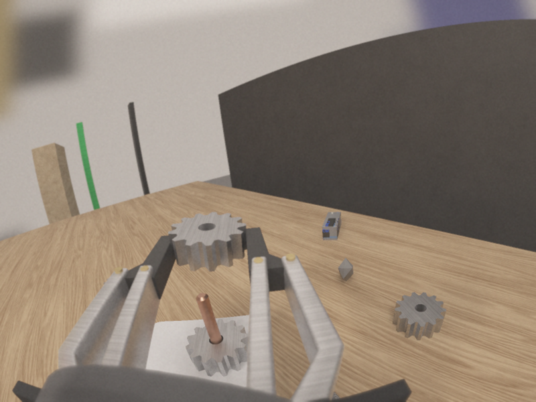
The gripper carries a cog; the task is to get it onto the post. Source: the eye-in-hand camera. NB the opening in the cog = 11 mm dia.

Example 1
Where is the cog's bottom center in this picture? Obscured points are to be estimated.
[209, 250]
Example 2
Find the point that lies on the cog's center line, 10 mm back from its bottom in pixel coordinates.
[208, 236]
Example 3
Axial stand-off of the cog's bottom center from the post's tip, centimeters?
2.83 cm
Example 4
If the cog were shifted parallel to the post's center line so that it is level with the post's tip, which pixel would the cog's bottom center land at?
[219, 287]
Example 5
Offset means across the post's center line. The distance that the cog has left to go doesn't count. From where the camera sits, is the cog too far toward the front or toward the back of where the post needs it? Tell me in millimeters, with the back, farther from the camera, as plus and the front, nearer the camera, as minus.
+3.7 mm
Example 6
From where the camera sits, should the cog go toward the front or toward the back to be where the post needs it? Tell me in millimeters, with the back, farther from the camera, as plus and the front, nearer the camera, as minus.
-3.7 mm
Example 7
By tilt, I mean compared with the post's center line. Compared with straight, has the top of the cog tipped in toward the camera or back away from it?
It has tipped 6 degrees in toward the camera.
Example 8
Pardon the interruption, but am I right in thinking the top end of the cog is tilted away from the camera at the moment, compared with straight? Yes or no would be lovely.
No
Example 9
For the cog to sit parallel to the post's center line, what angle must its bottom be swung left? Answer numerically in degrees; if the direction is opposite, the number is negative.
-5
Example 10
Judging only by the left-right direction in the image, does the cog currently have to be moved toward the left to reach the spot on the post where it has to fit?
Yes
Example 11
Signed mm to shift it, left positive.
12.9 mm
